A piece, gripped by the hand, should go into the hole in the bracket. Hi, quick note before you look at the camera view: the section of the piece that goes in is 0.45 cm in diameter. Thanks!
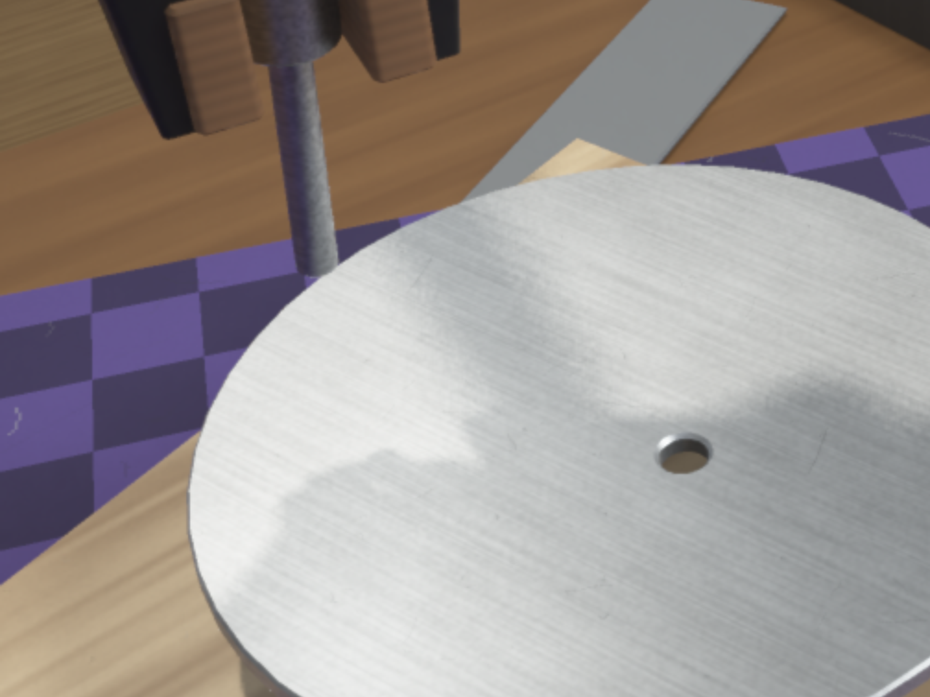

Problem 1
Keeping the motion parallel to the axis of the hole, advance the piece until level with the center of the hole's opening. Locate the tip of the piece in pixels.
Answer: (353, 432)

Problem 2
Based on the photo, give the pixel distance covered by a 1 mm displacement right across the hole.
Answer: 8.8

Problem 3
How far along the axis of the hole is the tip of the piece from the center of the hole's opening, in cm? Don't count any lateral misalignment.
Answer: 2.46 cm

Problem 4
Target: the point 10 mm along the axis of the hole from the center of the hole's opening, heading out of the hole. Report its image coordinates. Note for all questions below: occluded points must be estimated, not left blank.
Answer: (677, 388)

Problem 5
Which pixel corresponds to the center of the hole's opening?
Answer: (683, 453)

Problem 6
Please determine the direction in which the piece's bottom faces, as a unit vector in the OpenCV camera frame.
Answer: [-0.06, 0.84, 0.54]

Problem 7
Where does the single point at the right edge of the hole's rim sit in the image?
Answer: (708, 448)

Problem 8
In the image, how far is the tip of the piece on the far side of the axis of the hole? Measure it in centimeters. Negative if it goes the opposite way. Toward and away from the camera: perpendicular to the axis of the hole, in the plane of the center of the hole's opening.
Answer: 1.35

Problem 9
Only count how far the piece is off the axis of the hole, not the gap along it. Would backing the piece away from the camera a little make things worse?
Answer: Yes

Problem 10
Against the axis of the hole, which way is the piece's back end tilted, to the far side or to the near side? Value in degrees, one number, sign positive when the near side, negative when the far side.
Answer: -1

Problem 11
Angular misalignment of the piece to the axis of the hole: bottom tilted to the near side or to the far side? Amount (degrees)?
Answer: 1 degree to the near side

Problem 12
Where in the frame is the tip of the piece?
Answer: (317, 268)

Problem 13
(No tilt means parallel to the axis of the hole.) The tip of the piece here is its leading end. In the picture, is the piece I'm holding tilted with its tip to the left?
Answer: Yes

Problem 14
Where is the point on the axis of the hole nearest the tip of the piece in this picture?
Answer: (667, 287)

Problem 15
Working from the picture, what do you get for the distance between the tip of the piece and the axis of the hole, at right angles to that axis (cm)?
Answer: 3.88

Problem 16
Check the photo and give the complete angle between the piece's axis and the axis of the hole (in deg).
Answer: 4
